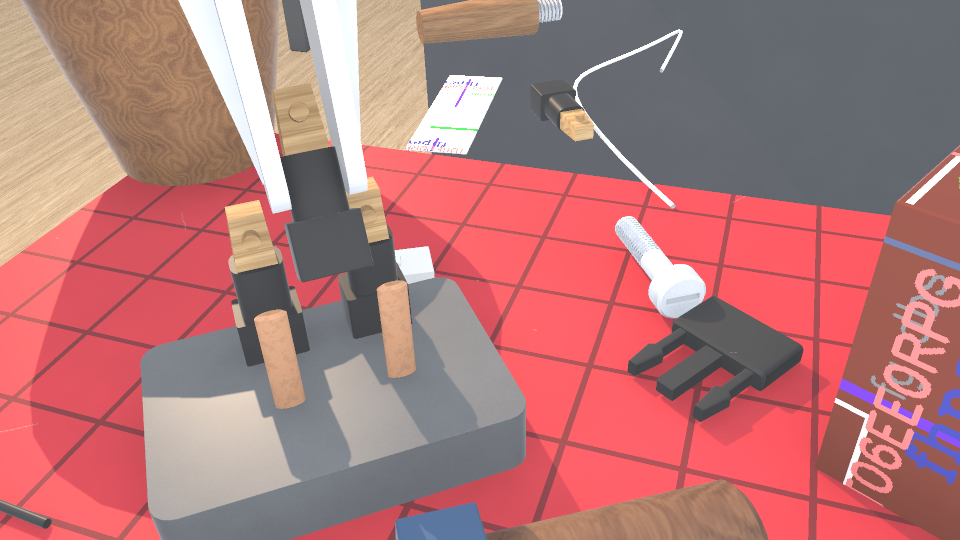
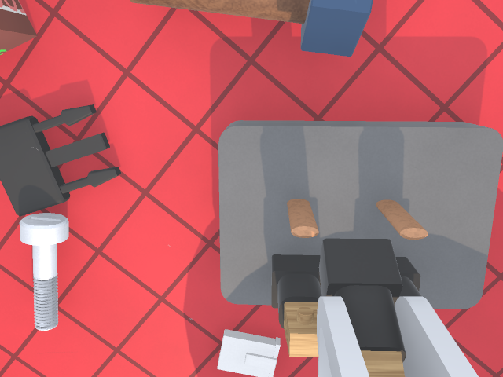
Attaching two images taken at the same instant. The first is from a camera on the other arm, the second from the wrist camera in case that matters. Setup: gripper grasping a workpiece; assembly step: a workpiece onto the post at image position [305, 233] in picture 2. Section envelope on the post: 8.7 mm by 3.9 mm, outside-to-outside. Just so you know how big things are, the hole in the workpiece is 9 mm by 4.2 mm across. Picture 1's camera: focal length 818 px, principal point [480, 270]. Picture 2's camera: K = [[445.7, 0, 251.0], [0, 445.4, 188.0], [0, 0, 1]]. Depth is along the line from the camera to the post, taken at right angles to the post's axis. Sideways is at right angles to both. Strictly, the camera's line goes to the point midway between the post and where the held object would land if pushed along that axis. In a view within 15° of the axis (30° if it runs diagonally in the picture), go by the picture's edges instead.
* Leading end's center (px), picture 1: [335, 271]
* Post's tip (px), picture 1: [391, 283]
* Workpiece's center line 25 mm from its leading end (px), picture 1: [313, 182]
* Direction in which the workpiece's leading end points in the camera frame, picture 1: [0.21, 0.97, 0.14]
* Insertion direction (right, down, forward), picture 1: [0.03, 0.81, 0.58]
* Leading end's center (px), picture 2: [353, 254]
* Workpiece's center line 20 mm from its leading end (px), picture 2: [364, 313]
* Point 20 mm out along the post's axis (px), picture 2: [311, 258]
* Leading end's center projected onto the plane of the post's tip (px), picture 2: [350, 248]
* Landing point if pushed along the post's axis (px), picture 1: [337, 286]

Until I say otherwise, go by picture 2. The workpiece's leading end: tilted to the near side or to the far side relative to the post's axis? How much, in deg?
27.5° to the near side

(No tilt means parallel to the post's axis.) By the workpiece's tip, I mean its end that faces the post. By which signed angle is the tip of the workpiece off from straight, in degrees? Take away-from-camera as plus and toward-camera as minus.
-27.5°

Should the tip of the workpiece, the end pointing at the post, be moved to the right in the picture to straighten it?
No

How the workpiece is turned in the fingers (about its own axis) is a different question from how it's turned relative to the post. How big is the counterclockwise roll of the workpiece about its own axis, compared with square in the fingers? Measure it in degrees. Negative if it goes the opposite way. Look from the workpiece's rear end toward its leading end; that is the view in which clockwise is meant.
+0.9

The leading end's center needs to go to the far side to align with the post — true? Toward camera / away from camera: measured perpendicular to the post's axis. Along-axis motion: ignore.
No

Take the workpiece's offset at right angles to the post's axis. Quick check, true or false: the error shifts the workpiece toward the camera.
False

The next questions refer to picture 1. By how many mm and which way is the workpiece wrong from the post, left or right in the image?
14.8 mm left

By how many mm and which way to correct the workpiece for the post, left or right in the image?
14.8 mm right
